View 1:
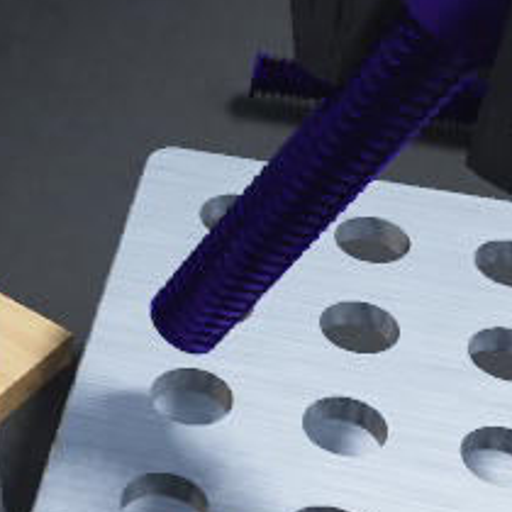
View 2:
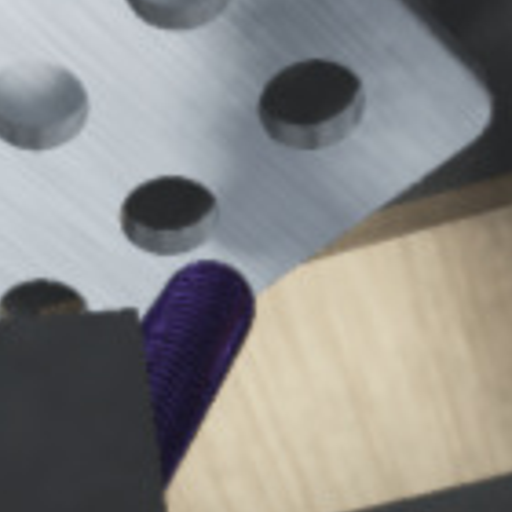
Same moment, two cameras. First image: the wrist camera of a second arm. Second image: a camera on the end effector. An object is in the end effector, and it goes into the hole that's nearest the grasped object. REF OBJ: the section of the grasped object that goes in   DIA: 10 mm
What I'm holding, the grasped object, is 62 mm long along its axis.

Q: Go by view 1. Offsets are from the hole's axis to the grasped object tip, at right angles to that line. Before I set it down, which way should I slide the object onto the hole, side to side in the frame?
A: Right
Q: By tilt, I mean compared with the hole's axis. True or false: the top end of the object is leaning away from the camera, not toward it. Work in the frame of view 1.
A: False
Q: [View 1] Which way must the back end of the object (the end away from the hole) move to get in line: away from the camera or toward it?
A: Away from the camera
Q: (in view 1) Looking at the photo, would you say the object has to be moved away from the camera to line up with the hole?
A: Yes
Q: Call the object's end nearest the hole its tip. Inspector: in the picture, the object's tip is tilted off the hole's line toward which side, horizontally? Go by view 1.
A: Left
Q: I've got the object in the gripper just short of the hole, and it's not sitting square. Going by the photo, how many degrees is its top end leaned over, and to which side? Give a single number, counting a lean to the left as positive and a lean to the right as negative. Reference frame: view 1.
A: -25°
